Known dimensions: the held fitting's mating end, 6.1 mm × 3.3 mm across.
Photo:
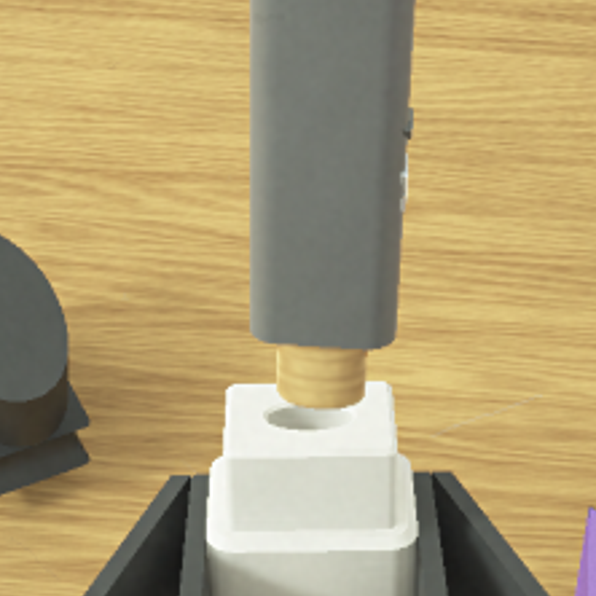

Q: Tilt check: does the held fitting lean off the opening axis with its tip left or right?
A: Left

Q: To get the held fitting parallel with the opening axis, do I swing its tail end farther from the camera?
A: Yes

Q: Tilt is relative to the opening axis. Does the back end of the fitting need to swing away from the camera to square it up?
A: Yes

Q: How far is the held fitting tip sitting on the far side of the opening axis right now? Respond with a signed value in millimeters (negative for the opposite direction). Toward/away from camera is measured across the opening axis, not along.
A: -4.9

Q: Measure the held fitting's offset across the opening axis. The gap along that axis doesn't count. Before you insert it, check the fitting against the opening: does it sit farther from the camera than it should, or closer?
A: Closer

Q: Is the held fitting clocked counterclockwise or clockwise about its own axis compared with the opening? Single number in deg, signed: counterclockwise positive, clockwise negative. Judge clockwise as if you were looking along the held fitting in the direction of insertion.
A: -5
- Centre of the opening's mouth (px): [309, 414]
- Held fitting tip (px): [320, 395]
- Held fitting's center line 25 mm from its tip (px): [330, 73]
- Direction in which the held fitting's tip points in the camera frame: [-0.02, 0.85, 0.53]
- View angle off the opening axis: 57 degrees
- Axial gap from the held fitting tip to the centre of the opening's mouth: 4.8 mm
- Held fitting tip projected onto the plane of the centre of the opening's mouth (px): [321, 453]
